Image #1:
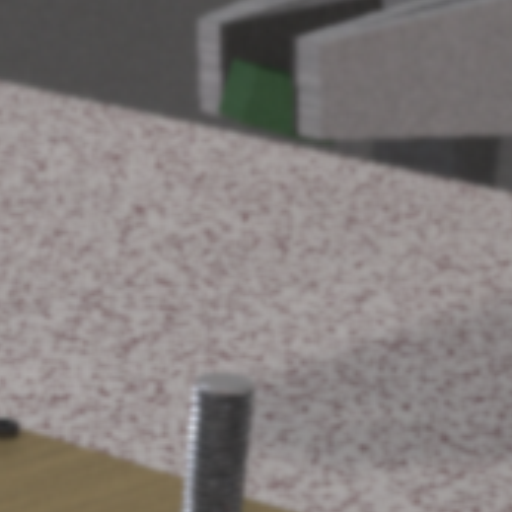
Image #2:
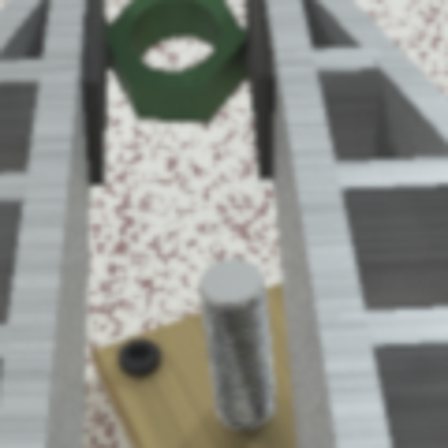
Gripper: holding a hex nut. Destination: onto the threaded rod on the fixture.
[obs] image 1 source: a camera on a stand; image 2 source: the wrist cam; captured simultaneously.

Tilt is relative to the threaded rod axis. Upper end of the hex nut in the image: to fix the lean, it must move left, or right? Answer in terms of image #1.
left
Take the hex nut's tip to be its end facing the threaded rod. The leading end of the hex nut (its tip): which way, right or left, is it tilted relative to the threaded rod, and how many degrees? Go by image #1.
Left, 13°
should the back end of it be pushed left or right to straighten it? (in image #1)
left
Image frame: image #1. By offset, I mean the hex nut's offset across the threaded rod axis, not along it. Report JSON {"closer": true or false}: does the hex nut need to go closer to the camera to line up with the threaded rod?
{"closer": false}
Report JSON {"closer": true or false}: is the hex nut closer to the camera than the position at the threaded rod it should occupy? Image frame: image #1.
{"closer": true}
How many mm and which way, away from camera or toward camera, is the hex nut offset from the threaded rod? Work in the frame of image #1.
1 mm toward the camera.
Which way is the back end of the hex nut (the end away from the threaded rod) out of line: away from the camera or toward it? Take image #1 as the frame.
Away from the camera
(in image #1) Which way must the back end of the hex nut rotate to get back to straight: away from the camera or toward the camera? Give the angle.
Toward the camera, 9°
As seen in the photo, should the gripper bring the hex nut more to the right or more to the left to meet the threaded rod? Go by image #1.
It should bring it more to the left.
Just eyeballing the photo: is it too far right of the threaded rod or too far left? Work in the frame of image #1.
It's too far right.
